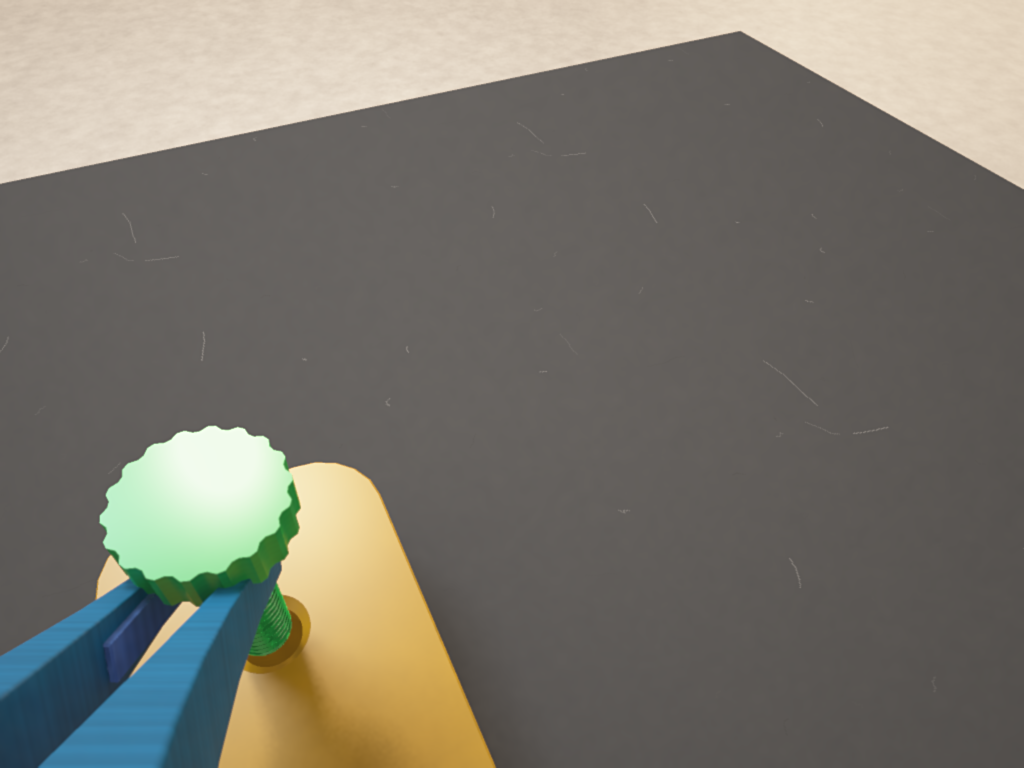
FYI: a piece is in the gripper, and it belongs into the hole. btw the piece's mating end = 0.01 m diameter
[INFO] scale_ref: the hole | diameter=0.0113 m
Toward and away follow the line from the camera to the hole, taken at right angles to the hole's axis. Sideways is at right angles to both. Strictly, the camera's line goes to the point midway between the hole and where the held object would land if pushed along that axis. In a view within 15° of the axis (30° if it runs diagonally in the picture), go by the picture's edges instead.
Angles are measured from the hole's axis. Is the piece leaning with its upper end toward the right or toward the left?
Its upper end is leaning toward the right.
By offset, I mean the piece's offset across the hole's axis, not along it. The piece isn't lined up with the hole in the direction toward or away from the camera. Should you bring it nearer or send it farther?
Farther
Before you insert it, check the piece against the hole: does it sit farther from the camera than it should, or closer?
Closer
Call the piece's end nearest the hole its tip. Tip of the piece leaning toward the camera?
No
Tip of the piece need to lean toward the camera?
Yes
